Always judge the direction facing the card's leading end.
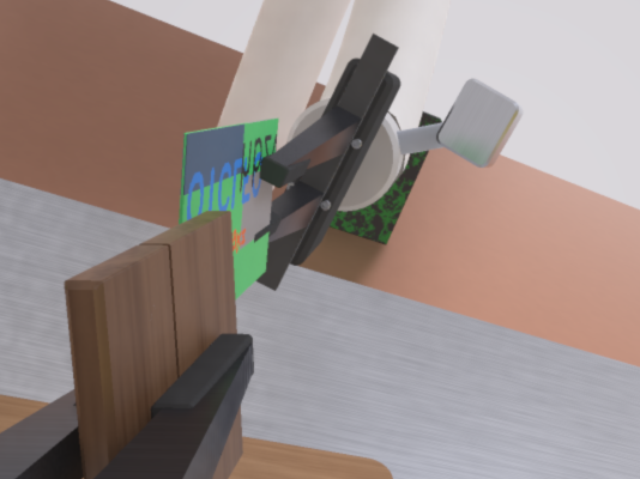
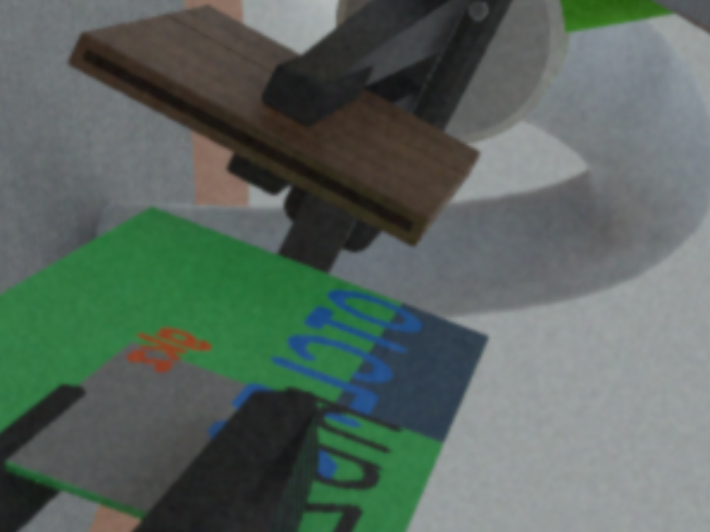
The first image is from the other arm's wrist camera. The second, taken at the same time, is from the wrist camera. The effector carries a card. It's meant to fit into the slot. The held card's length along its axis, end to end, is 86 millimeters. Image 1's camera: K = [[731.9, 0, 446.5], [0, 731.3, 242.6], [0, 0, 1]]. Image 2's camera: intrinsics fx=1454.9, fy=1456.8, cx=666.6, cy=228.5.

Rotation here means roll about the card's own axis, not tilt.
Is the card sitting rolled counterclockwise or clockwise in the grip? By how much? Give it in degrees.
20° counterclockwise

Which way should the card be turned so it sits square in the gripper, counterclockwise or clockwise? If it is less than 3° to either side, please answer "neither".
clockwise

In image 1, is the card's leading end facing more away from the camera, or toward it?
toward
